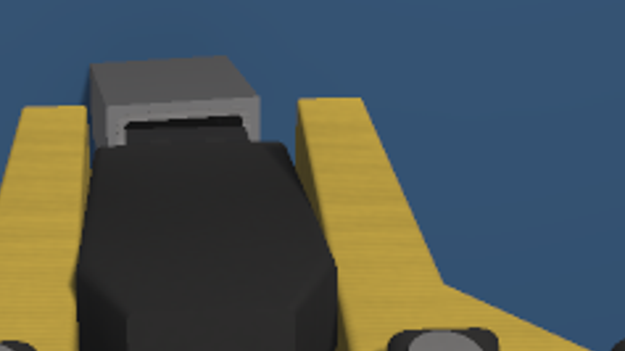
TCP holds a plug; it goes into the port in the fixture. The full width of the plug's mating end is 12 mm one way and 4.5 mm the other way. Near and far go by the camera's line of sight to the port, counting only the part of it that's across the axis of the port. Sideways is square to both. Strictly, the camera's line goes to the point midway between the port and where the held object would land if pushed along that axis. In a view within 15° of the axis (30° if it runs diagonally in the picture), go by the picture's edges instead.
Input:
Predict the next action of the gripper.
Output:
Swing the plug's tail end 5° to the right and 7° further from the camera, pivoting on its leading end. Move the plug 1.3 mm further from the camera. Then guide it straight in.
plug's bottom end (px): (186, 148)
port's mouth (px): (184, 141)
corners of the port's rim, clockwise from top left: (124, 122), (242, 114), (242, 159), (125, 168)
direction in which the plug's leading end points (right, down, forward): [0.01, -0.16, 0.99]
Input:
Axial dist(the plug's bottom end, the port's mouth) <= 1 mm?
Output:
no
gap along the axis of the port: 5.9 mm
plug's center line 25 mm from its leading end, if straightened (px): (237, 242)
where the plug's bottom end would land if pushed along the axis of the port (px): (177, 131)
